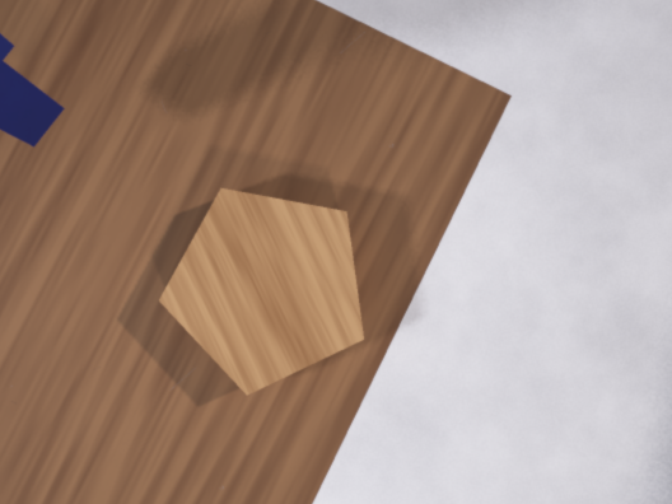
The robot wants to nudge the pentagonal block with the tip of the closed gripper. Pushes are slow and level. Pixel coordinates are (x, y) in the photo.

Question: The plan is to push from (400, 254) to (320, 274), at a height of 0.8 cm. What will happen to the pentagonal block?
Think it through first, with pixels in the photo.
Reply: In the photo, it goes mostly left.
The center of mass is at (267, 285).
The push's line passes through the center of mass.
Pushing left, through the center of mass, slides it with almost no turn.
Answer: It slides along with almost no turn.
